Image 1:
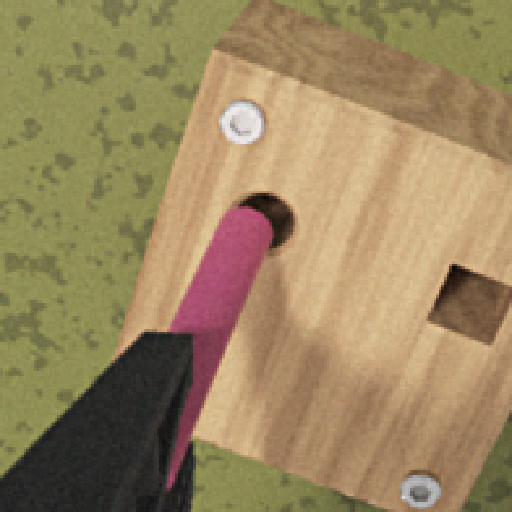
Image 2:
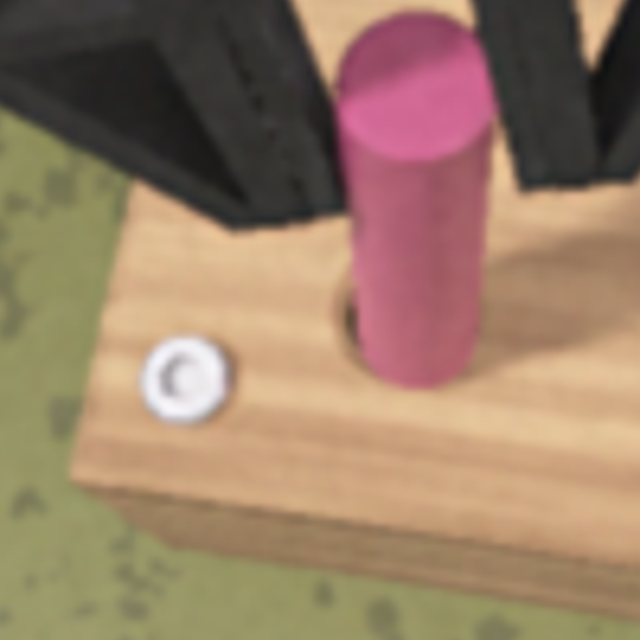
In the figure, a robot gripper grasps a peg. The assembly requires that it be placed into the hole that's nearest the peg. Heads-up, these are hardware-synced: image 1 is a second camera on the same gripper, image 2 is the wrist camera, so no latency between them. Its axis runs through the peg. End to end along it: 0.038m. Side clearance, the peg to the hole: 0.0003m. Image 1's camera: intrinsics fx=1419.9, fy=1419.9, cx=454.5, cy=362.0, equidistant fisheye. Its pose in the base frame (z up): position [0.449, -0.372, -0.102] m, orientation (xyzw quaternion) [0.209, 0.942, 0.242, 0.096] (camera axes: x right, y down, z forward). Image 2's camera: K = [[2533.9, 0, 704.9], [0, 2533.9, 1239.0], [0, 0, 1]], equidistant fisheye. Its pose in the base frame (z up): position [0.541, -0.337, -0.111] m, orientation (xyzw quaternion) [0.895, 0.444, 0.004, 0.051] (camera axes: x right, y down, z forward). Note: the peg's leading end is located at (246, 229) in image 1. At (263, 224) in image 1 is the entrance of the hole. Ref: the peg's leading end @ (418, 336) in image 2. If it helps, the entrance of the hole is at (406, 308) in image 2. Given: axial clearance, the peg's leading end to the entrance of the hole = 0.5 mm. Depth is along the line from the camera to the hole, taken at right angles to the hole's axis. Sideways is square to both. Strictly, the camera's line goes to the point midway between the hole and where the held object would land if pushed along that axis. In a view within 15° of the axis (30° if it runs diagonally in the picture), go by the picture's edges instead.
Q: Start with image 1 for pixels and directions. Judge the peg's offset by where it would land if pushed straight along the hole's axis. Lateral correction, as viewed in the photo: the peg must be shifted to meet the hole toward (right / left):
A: Right
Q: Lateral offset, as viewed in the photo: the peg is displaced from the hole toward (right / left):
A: Left
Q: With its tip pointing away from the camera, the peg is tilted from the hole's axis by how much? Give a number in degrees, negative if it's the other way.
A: -8
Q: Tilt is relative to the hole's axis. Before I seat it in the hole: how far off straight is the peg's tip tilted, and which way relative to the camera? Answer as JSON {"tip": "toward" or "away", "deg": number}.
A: {"tip": "toward", "deg": 8}
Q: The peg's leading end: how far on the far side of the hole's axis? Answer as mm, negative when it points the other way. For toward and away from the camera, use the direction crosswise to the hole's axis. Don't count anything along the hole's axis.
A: 1.1
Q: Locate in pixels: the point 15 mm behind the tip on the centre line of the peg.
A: (208, 314)
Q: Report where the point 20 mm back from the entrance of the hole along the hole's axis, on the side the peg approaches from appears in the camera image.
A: (219, 315)
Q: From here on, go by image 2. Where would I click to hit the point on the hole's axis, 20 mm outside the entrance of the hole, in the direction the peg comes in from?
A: (333, 184)
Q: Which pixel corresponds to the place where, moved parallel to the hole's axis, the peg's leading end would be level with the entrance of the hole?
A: (420, 338)
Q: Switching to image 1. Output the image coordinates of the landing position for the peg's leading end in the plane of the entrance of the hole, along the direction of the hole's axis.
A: (247, 227)
